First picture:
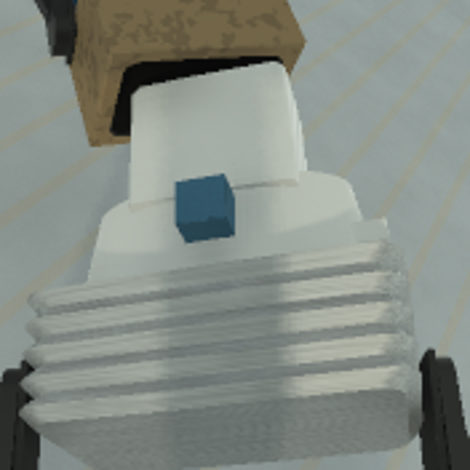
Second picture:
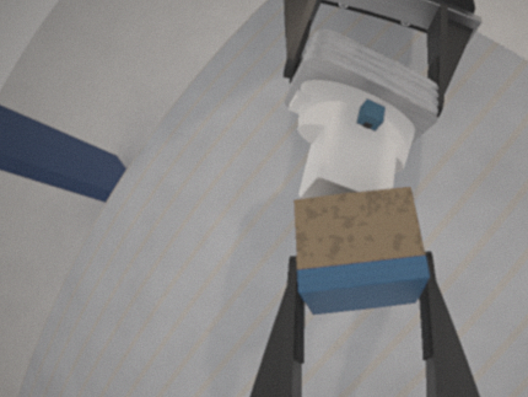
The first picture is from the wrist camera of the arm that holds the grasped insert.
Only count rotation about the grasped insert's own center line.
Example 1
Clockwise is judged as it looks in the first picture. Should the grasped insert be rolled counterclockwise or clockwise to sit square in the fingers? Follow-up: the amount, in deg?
13 degrees clockwise
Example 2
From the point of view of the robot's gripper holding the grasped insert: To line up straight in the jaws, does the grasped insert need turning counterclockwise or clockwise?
Clockwise
